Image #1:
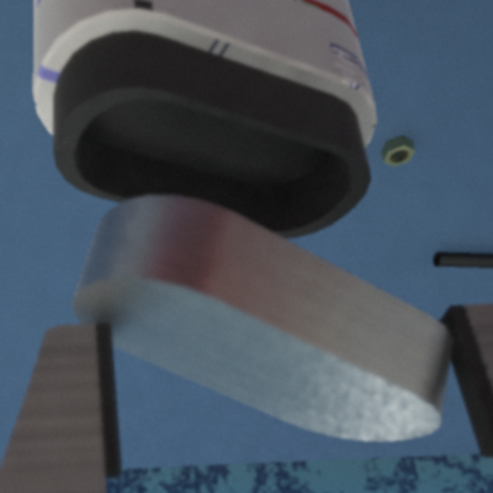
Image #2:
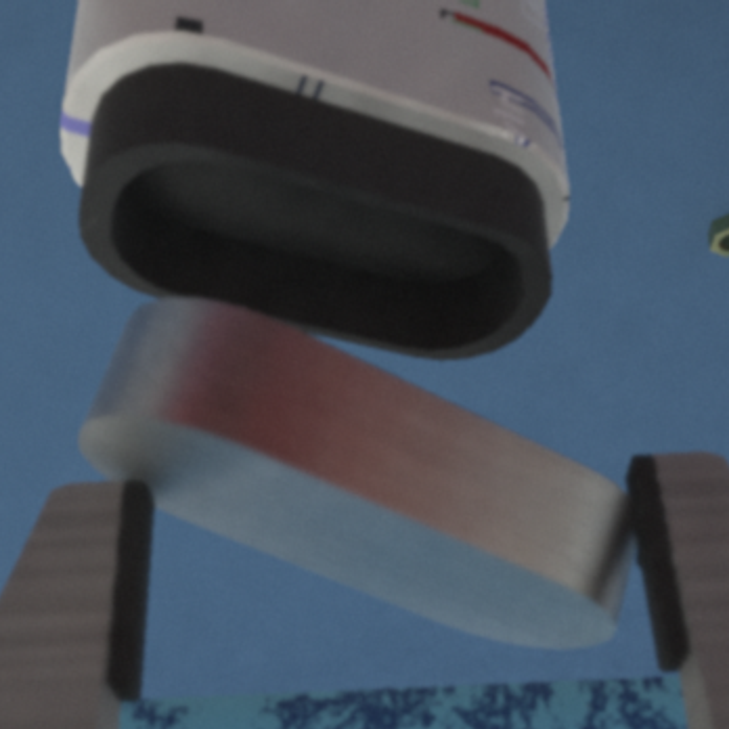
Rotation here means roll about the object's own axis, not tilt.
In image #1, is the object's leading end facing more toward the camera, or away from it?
Away

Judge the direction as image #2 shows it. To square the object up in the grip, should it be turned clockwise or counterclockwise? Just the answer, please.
Counterclockwise

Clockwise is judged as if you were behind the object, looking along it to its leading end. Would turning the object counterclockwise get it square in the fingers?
Yes

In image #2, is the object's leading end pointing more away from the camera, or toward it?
Away

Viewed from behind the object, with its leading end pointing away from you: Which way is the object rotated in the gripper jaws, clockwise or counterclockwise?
Clockwise
